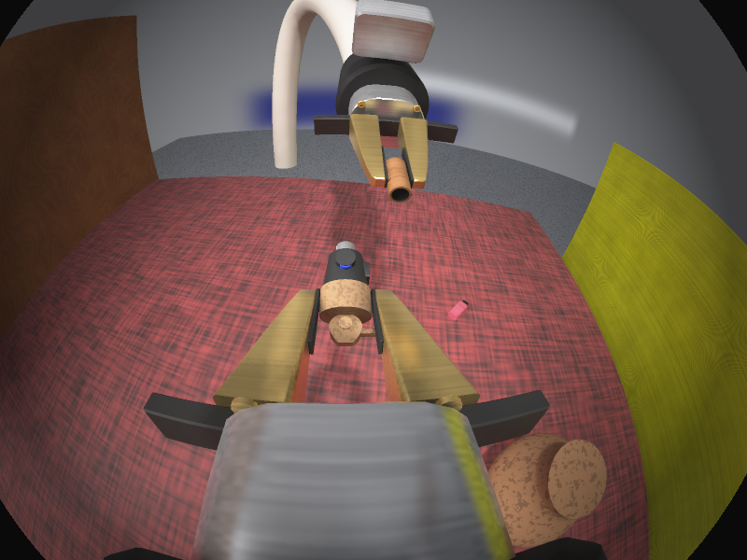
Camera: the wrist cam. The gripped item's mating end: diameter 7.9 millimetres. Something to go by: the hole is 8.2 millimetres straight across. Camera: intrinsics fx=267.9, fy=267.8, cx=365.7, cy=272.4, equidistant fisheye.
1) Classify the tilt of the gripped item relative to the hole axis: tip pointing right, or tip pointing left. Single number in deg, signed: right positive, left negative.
0

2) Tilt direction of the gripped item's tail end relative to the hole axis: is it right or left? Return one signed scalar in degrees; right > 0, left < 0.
0

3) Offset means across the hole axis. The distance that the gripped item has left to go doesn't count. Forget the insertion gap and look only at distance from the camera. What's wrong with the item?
Too far from the camera.

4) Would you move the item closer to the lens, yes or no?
Yes
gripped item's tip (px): [345, 246]
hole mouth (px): [400, 195]
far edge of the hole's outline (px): [400, 201]
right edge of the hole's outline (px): [409, 194]
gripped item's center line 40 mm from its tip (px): [345, 341]
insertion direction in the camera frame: [-0.04, -0.85, 0.52]
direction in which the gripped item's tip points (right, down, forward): [-0.04, -0.85, 0.52]
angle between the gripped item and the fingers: 32 degrees
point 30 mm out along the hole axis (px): [409, 247]
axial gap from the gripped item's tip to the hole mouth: 23.8 mm
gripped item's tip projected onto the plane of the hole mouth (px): [346, 206]
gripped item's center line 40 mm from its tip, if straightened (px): [345, 341]
